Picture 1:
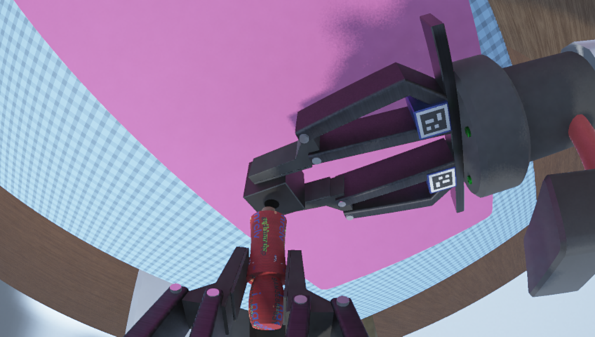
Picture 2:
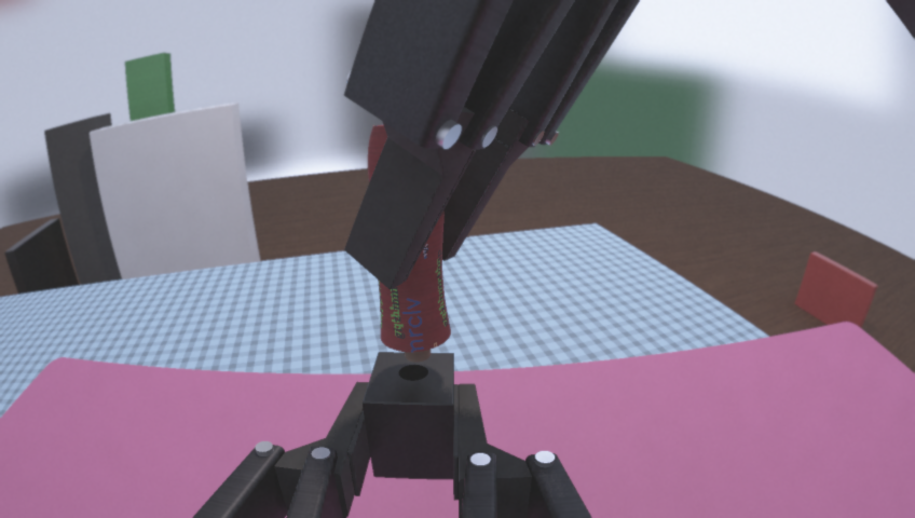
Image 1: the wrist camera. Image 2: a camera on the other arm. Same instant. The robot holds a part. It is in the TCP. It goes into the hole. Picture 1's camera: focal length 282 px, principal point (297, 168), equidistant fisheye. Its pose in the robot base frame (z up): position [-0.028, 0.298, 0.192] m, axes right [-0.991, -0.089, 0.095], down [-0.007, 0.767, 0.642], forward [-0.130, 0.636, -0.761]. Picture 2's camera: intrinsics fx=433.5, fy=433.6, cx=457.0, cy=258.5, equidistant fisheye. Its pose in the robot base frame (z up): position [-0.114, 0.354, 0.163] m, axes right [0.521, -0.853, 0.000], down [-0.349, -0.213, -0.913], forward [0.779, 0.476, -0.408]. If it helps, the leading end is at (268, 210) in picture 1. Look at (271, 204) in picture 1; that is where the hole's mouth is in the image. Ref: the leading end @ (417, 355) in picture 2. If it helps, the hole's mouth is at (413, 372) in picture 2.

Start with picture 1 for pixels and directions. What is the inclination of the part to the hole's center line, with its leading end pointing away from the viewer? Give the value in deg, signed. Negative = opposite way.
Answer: -2

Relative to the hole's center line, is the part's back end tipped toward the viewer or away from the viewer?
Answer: away

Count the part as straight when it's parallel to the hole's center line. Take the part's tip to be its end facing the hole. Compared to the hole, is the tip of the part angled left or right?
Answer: Left.

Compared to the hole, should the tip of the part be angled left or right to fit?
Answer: Right.

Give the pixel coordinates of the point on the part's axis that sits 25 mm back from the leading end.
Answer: (267, 249)

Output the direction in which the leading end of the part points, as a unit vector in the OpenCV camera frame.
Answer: [-0.04, -0.70, 0.71]

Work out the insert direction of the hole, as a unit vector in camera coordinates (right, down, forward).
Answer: [0.00, -0.68, 0.73]

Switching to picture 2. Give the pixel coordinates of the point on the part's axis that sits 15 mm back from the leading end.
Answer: (413, 309)

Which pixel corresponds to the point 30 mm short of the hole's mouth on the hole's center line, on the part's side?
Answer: (408, 279)

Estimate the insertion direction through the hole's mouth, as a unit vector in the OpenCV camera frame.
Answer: [0.00, 0.95, 0.31]

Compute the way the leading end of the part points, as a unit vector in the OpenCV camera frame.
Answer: [0.05, 0.94, 0.33]

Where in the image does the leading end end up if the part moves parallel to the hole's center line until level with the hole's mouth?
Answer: (418, 371)

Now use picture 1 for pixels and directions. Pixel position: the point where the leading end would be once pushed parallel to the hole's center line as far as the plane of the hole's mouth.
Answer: (269, 203)

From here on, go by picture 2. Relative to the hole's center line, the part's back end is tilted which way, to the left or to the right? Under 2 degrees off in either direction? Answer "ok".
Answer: left

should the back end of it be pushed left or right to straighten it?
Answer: right
